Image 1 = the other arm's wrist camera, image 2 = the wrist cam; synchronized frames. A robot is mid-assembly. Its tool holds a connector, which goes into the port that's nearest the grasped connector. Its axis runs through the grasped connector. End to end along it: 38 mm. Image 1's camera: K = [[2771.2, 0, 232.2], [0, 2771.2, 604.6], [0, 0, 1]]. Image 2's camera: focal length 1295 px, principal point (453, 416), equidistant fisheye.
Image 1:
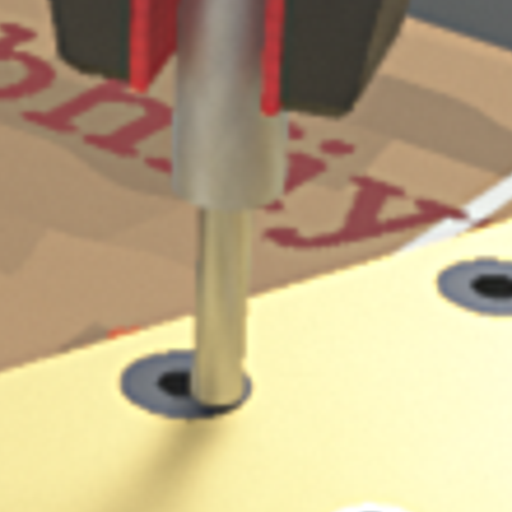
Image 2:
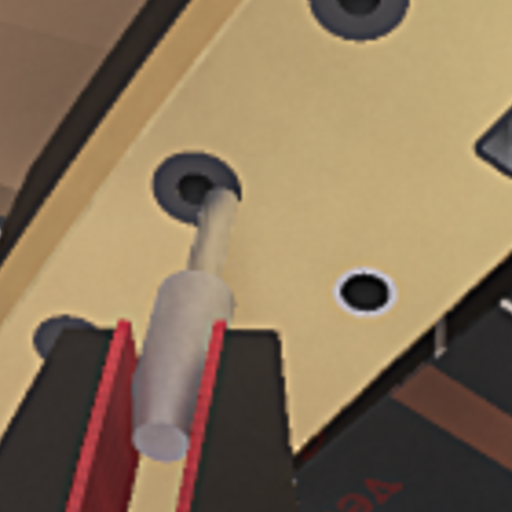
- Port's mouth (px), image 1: (185, 384)
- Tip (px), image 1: (216, 397)
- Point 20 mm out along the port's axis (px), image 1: (197, 146)
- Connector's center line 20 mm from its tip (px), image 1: (228, 159)
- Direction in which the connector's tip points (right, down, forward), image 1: [-0.05, 0.81, 0.58]
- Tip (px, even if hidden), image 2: (222, 199)
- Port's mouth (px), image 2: (196, 189)
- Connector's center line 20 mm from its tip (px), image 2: (192, 313)
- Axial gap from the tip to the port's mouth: 0.0002 m
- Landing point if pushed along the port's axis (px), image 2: (222, 198)
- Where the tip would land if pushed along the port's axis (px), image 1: (216, 399)

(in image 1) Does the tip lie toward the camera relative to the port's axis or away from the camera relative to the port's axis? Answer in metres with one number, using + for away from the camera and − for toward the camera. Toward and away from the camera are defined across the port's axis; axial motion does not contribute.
-0.0020

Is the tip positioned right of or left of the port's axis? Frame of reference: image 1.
Right

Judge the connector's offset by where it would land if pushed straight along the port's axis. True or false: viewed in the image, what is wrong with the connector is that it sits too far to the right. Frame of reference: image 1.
True
